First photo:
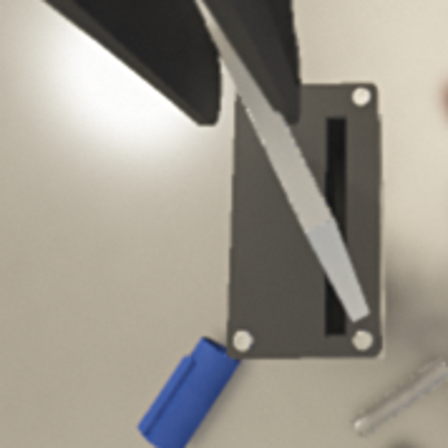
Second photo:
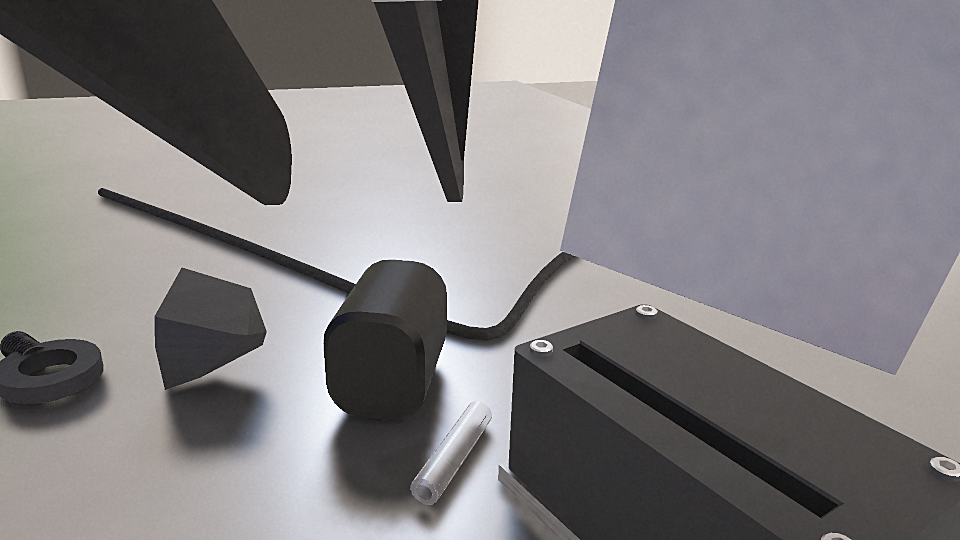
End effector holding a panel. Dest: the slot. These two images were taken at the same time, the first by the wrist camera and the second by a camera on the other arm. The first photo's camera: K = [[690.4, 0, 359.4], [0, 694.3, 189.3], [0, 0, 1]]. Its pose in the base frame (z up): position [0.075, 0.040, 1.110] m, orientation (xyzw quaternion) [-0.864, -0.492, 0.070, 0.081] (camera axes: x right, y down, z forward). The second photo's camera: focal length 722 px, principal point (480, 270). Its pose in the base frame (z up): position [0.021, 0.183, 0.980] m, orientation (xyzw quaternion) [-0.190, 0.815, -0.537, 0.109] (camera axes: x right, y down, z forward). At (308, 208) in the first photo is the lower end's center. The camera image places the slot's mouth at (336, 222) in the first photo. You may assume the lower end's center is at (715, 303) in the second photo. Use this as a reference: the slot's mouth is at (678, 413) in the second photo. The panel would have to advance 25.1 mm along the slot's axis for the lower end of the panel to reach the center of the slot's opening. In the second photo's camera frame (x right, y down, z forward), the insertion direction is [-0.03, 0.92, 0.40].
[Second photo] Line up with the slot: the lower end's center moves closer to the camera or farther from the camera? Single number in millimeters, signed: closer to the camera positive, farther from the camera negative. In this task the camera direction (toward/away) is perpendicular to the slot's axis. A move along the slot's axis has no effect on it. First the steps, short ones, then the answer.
Lower end at (715, 303), slot at (678, 413)
Gap along the axis ≈ 25.1 mm
Pushed straight in, it lands at (697, 404)
Its miss has a component of 12.5 px farther from the camera
Scale that way ≈ 2.46 px/mm
Offset = 12.5 / 2.46 = 5.1 mm
Answer: 5.1
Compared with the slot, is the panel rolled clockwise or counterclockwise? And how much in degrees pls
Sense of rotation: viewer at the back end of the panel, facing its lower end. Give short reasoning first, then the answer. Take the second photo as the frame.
Across its lower end, its midline runs from (564, 247) to (895, 369)
Matched to the slot, that would run from (602, 230) to (870, 403)
So it's rolled about 26° counterclockwise
Answer: 26° counterclockwise
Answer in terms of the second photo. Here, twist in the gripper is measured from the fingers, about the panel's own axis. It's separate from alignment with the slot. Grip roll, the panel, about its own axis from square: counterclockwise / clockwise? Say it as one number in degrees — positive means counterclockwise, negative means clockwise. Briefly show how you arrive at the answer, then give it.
Across its lower end, its midline runs from (564, 247) to (895, 369)
Square in the fingers, that would run from (602, 230) to (870, 402)
So it's rolled about 26° counterclockwise
Answer: 26
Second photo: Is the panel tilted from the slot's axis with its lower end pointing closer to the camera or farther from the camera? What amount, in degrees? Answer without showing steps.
3° farther
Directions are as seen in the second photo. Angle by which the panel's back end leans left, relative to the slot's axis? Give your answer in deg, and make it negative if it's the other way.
-8
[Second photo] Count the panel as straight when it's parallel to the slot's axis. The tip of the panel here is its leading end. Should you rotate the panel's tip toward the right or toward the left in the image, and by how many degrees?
Toward the right, 8°
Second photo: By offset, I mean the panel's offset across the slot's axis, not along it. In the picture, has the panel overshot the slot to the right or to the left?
It has overshot to the right.
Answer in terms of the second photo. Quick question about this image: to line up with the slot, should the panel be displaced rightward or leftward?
It should be displaced leftward.
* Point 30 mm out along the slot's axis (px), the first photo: (328, 205)
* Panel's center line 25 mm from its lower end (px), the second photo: (754, 193)
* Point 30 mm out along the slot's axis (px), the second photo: (699, 288)
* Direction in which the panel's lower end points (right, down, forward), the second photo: [-0.14, 0.87, 0.48]
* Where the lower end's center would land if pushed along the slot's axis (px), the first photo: (316, 222)
